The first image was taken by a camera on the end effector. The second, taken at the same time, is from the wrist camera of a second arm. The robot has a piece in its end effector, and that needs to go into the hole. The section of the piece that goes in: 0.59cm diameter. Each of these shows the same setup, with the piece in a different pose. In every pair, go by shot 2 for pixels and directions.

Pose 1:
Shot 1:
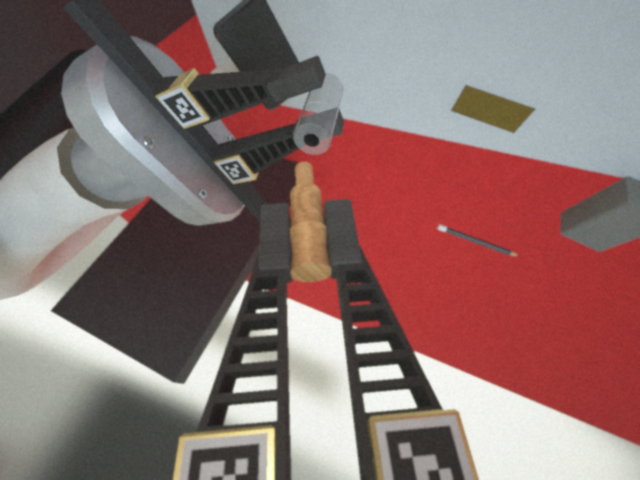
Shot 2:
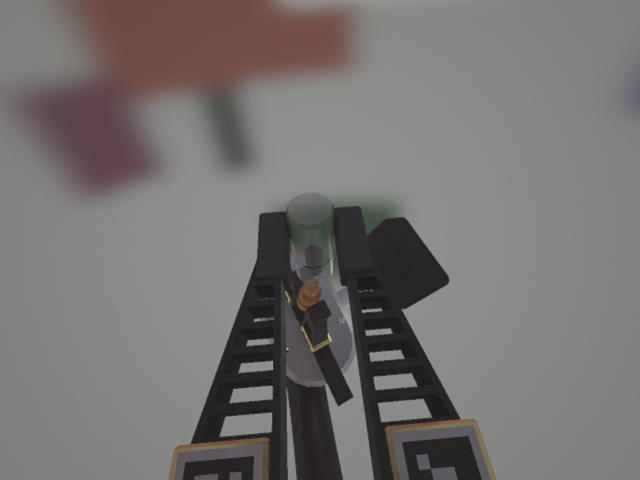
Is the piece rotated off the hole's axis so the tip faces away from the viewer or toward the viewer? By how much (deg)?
14 degrees toward
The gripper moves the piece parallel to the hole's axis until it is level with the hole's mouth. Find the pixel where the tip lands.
(311, 270)
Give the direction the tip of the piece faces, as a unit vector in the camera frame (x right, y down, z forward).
[0.09, -0.37, -0.93]

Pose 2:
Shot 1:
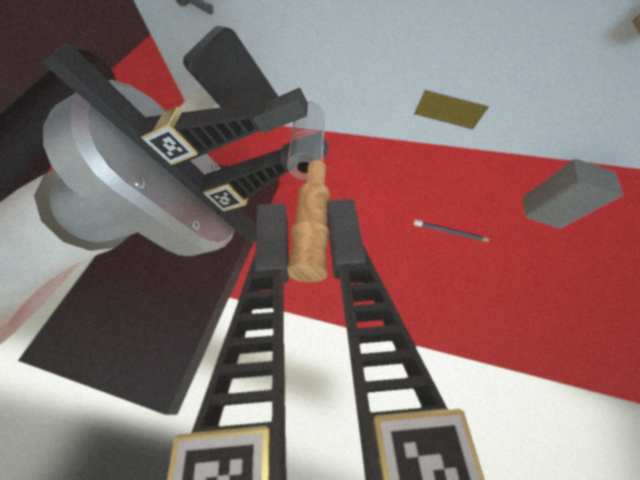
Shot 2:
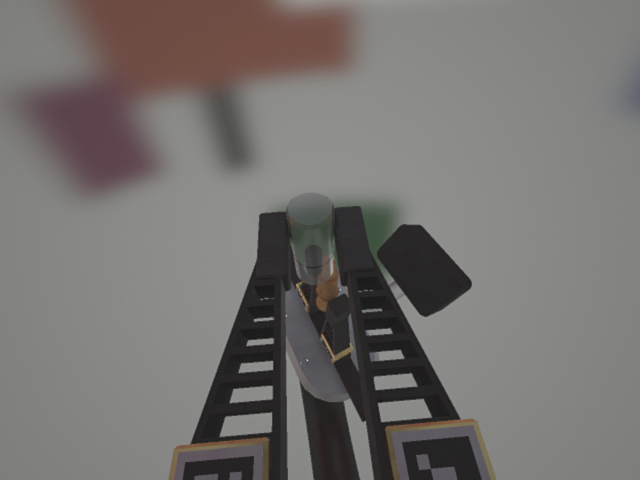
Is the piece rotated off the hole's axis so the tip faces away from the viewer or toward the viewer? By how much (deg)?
3 degrees away
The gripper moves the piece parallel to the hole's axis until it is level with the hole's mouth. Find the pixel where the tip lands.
(328, 248)
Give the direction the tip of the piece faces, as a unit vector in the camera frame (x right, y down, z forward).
[0.00, -0.62, -0.79]
